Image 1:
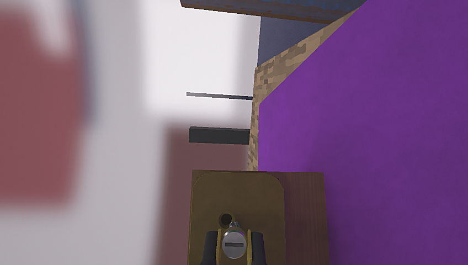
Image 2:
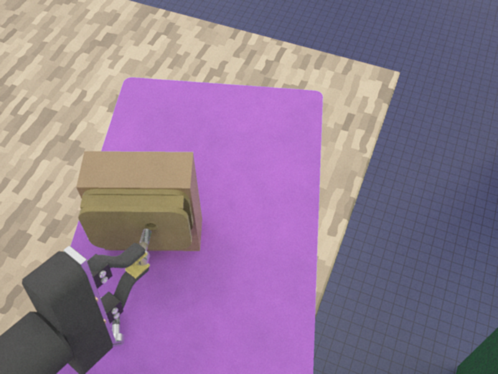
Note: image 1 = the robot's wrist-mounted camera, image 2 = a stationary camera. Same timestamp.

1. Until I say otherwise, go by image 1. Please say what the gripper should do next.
Swing the grasped part's rear end 8 degrees right and 4 degrees up in the image, pivoting on its tip. Move the grasped part 5.4 mm left and 4.3 mm up in the image. Then push it straight in.
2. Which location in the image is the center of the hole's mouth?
(226, 220)
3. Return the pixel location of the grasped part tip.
(234, 226)
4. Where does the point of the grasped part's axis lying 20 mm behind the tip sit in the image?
(234, 236)
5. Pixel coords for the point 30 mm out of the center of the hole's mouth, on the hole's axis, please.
(232, 230)
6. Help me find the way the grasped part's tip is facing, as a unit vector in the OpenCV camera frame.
[0.01, 0.13, 0.99]
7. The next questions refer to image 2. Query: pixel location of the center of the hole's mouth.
(151, 226)
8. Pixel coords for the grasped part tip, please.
(147, 231)
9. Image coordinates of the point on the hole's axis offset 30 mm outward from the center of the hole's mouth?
(147, 256)
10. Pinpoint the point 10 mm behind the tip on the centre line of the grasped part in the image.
(144, 240)
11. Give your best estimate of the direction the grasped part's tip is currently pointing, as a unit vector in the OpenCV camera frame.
[0.08, -0.73, 0.68]
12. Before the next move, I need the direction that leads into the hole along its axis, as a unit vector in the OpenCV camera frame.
[0.01, -0.82, 0.57]
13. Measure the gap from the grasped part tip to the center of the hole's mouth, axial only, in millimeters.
1.6
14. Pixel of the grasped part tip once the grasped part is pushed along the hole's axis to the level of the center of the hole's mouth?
(147, 229)
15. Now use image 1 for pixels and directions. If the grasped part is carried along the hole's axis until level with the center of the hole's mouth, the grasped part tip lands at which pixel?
(234, 226)
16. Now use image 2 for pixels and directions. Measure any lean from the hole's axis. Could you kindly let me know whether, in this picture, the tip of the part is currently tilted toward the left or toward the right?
The tip is tilted toward the right.
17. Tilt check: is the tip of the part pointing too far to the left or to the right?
right
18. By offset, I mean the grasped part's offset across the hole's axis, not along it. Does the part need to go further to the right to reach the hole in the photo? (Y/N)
Y
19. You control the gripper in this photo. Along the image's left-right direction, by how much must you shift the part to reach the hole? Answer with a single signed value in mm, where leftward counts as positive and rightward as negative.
-3.0 mm
